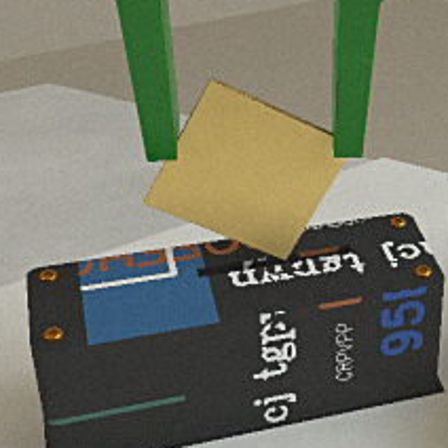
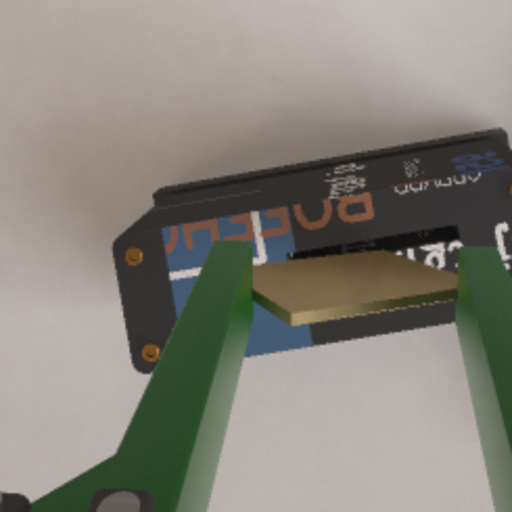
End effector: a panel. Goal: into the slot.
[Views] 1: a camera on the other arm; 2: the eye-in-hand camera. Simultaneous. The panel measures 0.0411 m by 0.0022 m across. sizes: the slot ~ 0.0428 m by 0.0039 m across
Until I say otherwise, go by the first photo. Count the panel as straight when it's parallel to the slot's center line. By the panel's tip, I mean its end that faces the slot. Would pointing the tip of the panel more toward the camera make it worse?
Yes
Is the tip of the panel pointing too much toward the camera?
Yes
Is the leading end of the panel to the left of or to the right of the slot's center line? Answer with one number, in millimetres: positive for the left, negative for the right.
15.6
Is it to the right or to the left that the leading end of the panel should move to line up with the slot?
right
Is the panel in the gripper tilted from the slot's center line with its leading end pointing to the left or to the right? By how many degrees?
left, 29 degrees
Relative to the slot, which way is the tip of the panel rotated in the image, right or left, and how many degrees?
Left, 29 degrees
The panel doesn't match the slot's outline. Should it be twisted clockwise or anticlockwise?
anticlockwise
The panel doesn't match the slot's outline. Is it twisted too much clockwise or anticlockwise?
clockwise
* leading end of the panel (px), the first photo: (216, 231)
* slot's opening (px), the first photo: (276, 260)
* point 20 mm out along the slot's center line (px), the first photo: (274, 201)
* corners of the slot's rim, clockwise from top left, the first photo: (196, 268), (349, 244), (353, 252), (198, 277)
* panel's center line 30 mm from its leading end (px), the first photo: (268, 141)
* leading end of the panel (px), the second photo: (306, 263)
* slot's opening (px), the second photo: (372, 246)
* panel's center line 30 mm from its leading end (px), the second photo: (369, 292)
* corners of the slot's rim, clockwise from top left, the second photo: (286, 253), (457, 224), (460, 240), (289, 269)
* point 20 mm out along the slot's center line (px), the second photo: (374, 275)
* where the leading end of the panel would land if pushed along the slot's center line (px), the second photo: (309, 248)
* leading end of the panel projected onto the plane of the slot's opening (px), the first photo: (218, 264)
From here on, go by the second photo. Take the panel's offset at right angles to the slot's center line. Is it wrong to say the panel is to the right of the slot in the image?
Yes
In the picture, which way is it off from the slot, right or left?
left
